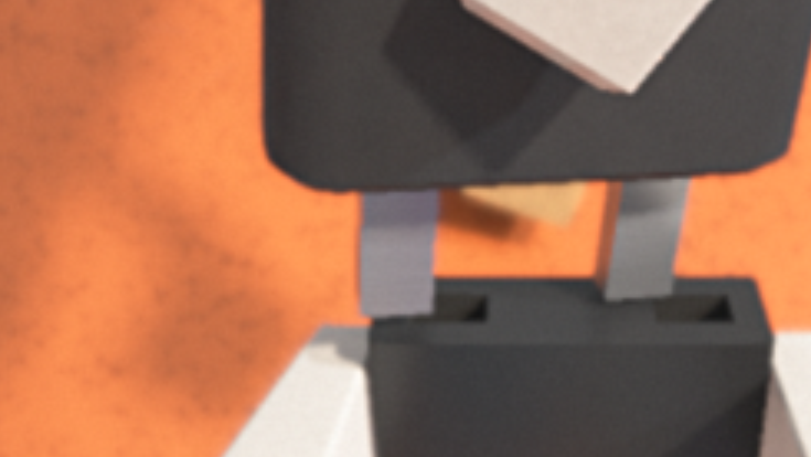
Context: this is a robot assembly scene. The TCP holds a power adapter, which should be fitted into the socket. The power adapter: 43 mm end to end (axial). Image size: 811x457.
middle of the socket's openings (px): (570, 308)
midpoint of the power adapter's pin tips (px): (514, 297)
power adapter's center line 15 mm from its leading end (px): (529, 152)
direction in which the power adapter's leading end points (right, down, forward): [-0.14, 0.87, 0.48]
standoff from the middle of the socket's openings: 1.1 mm
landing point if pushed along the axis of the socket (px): (514, 307)

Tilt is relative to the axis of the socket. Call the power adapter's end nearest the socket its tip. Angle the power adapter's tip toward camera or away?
toward

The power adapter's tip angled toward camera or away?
away

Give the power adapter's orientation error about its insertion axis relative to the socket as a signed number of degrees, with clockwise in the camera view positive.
-13°

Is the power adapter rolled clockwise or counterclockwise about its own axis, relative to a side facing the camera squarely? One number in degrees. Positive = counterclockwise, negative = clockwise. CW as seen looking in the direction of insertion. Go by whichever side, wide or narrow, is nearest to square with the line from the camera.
+17

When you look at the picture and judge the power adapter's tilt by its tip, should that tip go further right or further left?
The tip should go further right.

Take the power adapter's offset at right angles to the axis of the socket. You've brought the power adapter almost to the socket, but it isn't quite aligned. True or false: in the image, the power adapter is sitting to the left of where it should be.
True

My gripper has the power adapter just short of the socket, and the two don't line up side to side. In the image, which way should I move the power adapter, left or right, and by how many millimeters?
Right, 5.1 mm
